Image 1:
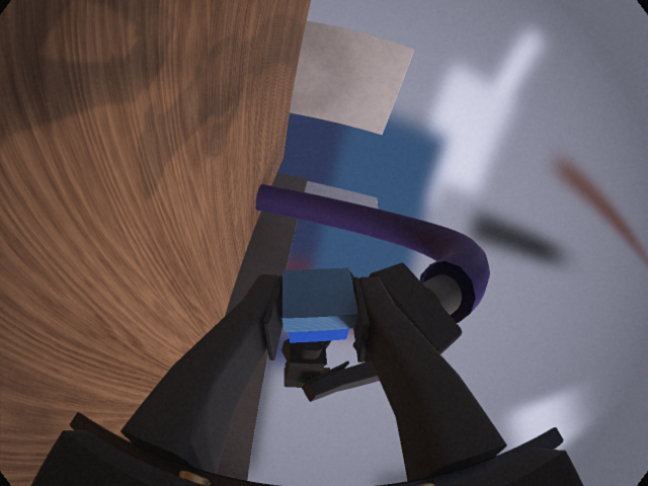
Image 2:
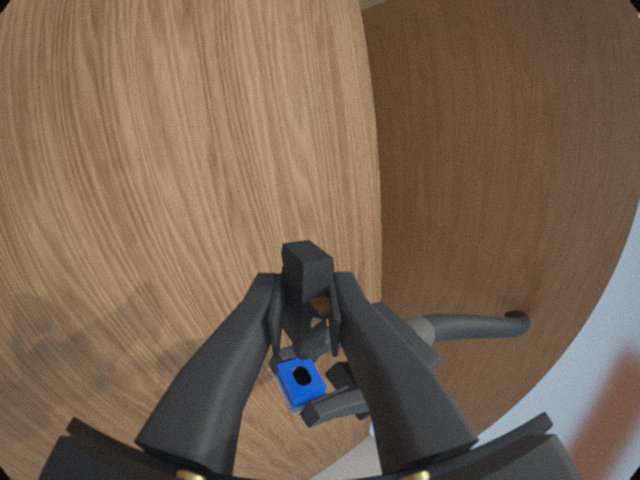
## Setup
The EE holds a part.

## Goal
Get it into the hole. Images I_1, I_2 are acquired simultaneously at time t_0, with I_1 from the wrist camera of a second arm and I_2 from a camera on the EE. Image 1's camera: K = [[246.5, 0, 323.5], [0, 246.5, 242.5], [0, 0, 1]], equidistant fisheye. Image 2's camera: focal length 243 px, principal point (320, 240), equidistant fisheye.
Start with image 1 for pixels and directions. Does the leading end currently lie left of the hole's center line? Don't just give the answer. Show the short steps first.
Leading end at (311, 344), hole at (316, 321)
Gap along the axis ≈ 25.4 mm
Pushed straight in, it lands at (312, 321)
Its miss has a component of 3.8 px left
Scale that way ≈ 2.14 px/mm
Offset = 3.8 / 2.14 = 1.8 mm
=> yes
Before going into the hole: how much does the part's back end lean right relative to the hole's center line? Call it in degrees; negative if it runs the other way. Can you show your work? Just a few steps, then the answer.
Leading end at (311, 344)
50 mm back along its center line: (299, 375)
If it were straight, that would be at (310, 372)
The difference has a component of 11.0 px left
At about 1.39 px/mm, that's 11.0 / 1.39 = 7.9 mm
Its back end leans asin(7.9 / 50) = 9° that way, so its leading end points right
=> -9
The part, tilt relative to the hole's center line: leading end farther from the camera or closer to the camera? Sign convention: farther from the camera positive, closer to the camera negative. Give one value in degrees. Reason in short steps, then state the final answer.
Leading end at (311, 344)
50 mm back along its center line: (299, 375)
If it were straight, that would be at (310, 372)
The difference has a component of 4.7 px closer to the camera
At about 1.26 px/mm, that's 4.7 / 1.26 = 3.7 mm
Its back end leans asin(3.7 / 50) = 4° that way, so its leading end points farther from the camera
=> 4
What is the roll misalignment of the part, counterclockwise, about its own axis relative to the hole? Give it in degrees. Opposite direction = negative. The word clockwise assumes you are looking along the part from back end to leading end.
2
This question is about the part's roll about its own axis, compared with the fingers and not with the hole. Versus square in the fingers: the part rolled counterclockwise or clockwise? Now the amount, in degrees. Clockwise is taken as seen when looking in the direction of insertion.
27 degrees counterclockwise
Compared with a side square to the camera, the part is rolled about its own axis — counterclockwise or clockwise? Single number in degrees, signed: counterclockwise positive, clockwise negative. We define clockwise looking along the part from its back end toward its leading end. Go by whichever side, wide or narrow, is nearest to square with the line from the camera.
-20
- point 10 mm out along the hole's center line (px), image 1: (315, 331)
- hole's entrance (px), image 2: (301, 375)
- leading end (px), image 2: (302, 352)
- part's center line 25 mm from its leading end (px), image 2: (303, 316)
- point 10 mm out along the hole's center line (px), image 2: (302, 368)
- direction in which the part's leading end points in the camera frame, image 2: [-0.07, 0.93, 0.36]
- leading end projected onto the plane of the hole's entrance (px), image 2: (300, 373)
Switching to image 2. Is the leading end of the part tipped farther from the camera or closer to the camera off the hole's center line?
closer
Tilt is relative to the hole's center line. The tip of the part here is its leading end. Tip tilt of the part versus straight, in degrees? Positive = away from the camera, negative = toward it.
-10°
